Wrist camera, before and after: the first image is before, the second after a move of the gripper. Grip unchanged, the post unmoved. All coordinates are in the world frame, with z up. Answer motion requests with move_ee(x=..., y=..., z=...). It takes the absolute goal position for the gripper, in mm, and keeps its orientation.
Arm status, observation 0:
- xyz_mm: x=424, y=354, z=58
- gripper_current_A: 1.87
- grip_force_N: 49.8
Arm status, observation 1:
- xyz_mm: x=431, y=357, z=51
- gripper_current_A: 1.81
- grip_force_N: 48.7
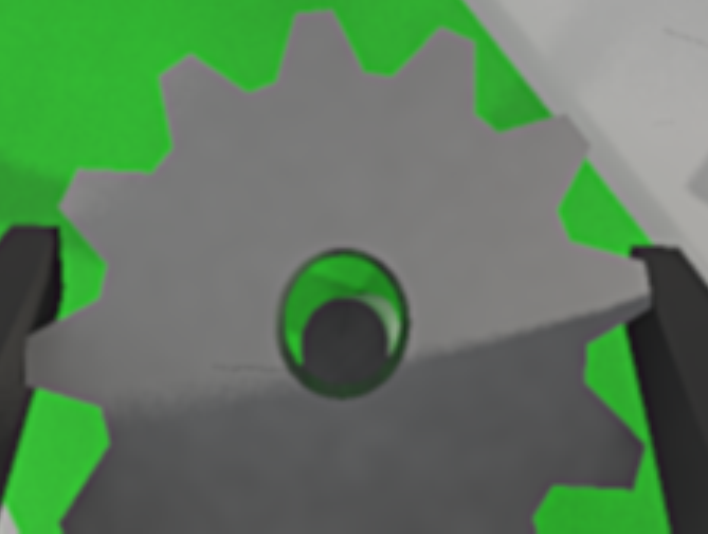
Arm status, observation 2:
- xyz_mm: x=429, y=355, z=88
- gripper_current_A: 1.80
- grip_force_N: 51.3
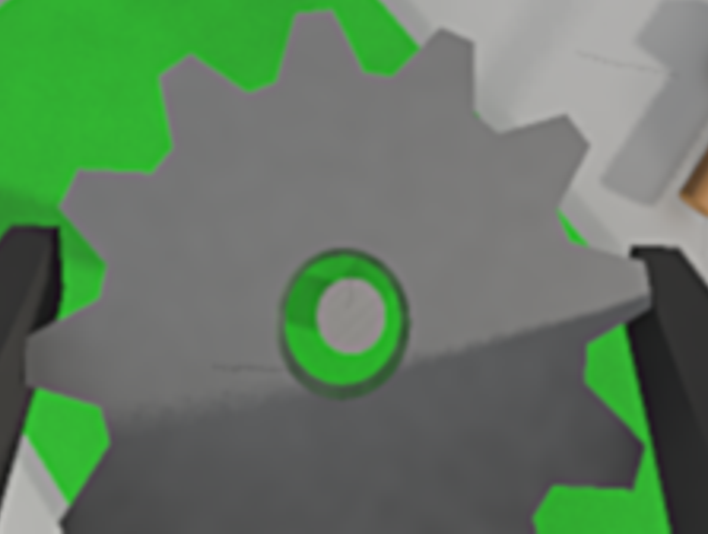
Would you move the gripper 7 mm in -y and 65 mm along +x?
move_ee(x=494, y=348, z=88)
